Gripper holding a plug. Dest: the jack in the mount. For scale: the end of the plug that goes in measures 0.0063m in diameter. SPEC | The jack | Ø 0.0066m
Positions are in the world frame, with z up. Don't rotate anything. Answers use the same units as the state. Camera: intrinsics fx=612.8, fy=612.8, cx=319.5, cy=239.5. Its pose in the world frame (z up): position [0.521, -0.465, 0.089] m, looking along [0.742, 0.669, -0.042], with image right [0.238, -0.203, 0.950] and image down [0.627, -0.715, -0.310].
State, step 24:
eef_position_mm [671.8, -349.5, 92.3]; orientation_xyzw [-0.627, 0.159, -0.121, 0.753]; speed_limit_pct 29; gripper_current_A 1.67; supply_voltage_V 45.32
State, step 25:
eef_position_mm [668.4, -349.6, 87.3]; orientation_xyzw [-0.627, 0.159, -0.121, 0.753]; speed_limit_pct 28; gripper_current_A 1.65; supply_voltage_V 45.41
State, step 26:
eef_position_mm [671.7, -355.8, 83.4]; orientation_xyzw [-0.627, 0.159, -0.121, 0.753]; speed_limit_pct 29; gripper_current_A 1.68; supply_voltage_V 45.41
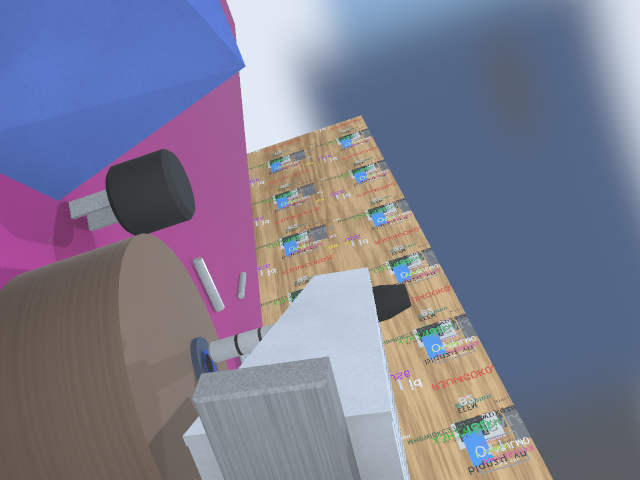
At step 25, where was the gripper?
[668.4, -349.6, 87.3]

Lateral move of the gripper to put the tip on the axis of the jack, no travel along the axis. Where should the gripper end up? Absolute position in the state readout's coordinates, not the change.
[675.5, -356.8, 83.4]

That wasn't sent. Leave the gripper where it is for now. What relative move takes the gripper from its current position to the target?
[0.0, 0.0, 0.0]
